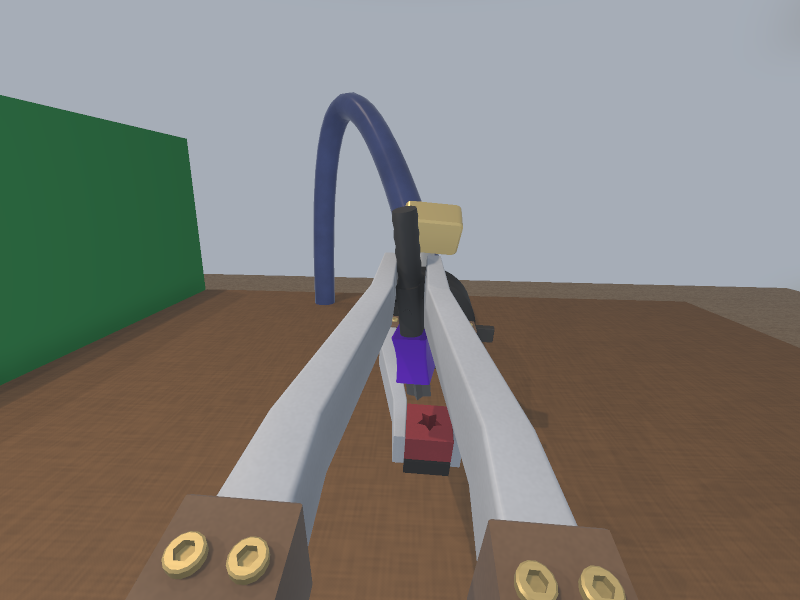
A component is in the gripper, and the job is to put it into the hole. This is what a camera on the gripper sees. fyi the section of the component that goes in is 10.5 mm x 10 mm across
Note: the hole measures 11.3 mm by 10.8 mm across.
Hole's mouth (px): (429, 421)
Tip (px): (419, 393)
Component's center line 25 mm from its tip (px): (415, 342)
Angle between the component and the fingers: 97 deg
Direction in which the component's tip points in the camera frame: [0.09, 0.92, 0.38]
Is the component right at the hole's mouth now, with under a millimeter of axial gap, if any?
No
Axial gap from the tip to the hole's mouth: 18 mm
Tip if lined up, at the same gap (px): (433, 390)
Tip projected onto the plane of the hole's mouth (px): (416, 424)
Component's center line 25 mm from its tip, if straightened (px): (424, 345)
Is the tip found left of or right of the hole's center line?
Left
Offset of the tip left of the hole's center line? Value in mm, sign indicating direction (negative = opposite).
6
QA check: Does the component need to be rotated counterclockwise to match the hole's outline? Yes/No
Yes
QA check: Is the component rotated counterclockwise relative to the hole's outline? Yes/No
No
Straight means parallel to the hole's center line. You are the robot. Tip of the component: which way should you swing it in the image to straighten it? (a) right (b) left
b
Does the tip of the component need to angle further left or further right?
Further left
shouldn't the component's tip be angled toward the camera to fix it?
no
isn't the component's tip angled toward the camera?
yes
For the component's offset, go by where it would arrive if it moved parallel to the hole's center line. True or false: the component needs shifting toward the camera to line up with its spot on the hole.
False
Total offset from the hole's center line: 6 mm
